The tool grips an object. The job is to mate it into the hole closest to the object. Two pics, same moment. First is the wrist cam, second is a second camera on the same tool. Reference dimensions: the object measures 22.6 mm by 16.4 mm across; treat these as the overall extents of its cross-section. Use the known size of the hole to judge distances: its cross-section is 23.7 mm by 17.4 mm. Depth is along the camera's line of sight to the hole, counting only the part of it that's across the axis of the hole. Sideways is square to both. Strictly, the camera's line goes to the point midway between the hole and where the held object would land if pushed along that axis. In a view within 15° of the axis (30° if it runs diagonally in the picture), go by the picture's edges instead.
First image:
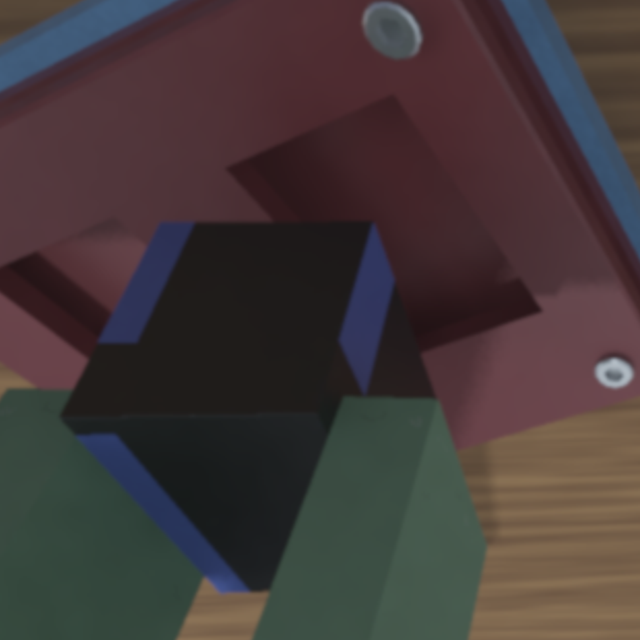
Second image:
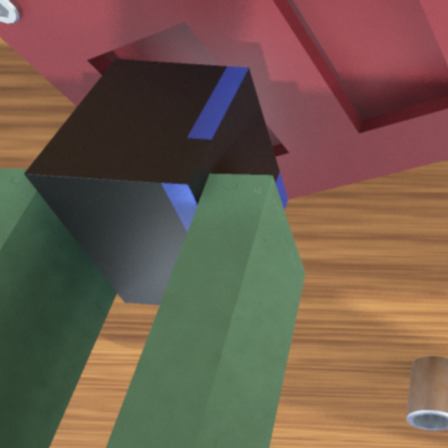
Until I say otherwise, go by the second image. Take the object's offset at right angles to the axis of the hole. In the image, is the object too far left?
No

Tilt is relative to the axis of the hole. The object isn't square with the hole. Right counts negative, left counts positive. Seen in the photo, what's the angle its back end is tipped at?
1.8°

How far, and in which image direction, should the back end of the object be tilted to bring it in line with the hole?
1.8° to the right

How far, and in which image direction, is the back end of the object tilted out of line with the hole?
1.8° to the left

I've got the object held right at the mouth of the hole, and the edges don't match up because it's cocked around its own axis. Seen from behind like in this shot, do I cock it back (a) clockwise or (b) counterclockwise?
b

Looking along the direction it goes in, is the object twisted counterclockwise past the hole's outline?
No.

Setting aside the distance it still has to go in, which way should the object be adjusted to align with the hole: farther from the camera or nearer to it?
Farther

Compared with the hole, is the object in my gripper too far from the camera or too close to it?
It's too close to the camera.

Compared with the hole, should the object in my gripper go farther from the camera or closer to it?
It should go farther from the camera.
